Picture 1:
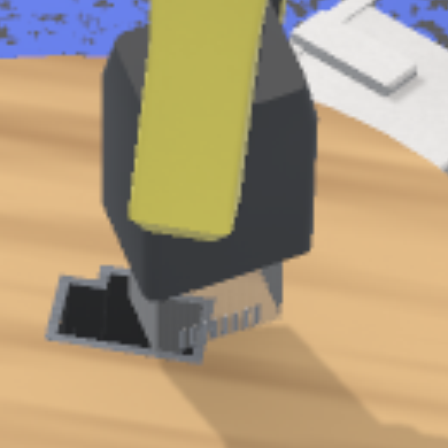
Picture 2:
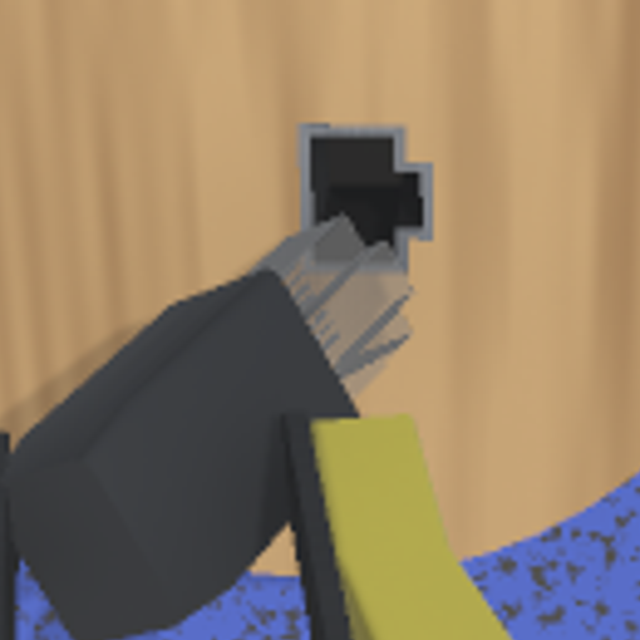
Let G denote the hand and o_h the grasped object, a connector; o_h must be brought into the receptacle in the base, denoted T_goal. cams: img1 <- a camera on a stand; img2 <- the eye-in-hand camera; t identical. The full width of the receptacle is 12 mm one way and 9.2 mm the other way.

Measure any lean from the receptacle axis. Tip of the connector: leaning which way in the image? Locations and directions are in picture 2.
Right
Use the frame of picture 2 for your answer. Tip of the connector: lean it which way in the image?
Left
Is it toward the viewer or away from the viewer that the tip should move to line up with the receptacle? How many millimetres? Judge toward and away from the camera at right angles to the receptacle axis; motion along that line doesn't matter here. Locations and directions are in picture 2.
Toward, 6.4 mm
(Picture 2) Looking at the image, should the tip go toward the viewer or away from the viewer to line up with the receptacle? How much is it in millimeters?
Toward, 6.4 mm
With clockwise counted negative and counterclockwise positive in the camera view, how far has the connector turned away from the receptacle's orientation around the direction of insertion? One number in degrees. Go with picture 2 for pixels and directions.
+30°
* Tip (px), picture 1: x=204, y=308
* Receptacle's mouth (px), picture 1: x=130, y=319
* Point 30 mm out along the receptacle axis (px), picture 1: x=154, y=58
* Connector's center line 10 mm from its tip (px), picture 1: x=206, y=253
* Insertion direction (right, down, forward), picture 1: [0.02, 0.78, 0.62]
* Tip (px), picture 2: x=350, y=284
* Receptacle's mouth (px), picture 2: x=353, y=200
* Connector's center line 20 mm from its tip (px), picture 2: x=238, y=398
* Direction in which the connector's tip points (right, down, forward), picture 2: [0.44, -0.25, 0.86]
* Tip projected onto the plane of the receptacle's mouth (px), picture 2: x=352, y=268
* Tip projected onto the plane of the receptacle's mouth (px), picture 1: x=202, y=332
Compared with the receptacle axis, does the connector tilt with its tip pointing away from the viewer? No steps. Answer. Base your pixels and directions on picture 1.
Yes
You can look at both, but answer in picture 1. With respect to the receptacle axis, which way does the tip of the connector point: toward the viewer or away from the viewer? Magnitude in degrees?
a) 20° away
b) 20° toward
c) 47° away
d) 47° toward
a
